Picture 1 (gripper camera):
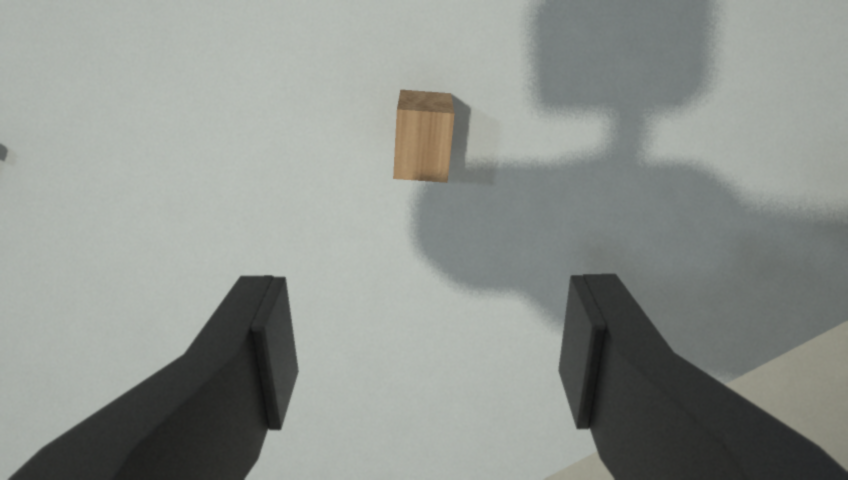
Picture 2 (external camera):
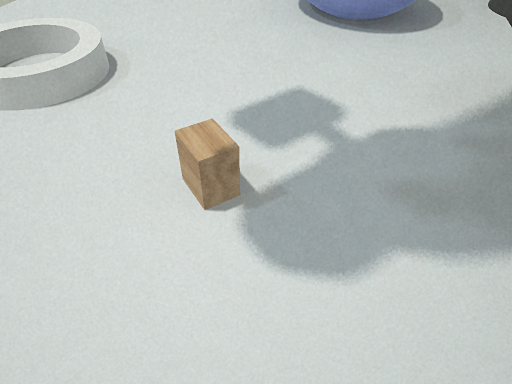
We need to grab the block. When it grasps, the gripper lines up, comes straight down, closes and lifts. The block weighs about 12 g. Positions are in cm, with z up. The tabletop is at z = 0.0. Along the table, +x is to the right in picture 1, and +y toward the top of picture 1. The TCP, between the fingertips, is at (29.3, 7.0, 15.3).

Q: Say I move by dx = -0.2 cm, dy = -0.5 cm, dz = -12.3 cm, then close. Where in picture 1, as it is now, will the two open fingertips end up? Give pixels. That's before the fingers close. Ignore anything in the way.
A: (353, 150) and (489, 149)

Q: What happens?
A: It's held firmly, and lifts cleanly.
